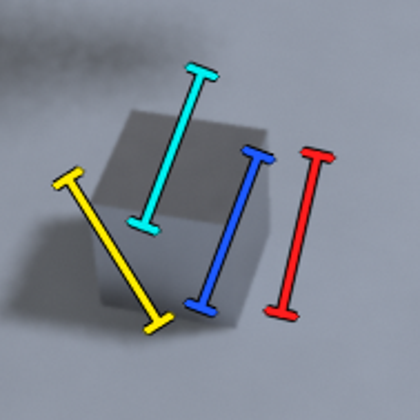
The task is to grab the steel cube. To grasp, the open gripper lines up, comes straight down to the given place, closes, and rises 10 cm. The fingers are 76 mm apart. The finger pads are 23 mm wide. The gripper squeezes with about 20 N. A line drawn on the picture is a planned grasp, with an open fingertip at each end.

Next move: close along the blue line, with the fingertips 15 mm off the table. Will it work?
Yes.
